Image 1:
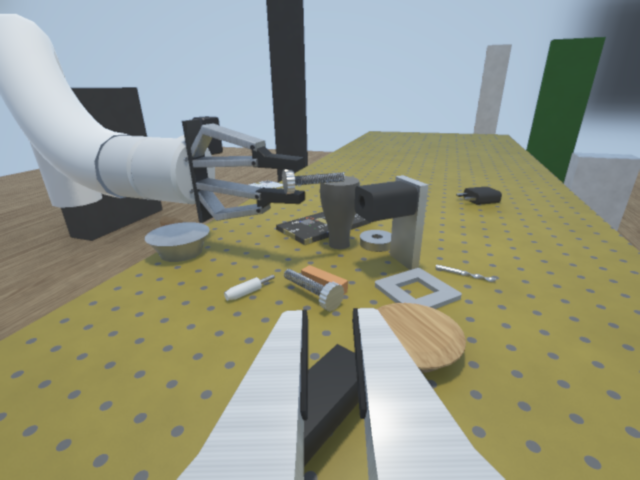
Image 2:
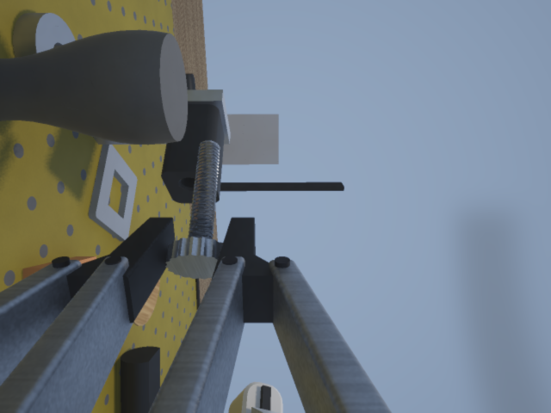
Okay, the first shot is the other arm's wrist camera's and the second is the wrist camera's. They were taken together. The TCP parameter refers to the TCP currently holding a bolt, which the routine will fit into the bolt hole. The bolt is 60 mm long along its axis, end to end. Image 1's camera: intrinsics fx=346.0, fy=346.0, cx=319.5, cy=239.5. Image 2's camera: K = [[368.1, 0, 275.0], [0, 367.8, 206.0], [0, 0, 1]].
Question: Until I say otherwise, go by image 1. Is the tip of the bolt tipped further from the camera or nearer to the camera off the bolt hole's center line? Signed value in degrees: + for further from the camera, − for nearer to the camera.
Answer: -3

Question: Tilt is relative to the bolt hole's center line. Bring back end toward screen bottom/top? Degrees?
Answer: Toward screen bottom, 2°

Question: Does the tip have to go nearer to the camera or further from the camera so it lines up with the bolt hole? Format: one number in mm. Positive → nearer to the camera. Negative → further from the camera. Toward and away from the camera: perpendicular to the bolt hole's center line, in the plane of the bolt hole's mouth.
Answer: +29.9

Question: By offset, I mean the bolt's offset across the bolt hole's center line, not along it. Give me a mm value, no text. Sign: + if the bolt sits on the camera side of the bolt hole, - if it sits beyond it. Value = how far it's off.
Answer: -29.9
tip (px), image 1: x=343, y=177
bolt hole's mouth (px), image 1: x=361, y=202
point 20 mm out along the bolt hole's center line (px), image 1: x=342, y=204
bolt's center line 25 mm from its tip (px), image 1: x=319, y=178
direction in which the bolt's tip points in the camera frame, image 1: [0.95, -0.13, 0.29]
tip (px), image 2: x=209, y=147
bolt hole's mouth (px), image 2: x=191, y=184
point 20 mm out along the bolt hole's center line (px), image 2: x=187, y=216
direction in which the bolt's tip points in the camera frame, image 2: [-0.02, -0.85, 0.53]
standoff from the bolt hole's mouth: 1.8 mm
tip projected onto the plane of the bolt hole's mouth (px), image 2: x=209, y=143
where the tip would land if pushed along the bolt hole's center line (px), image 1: x=344, y=176

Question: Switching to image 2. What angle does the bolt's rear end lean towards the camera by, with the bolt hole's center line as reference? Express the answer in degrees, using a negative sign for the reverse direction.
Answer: +4

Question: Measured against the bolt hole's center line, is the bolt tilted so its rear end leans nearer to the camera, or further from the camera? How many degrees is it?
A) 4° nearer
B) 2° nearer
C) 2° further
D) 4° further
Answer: A
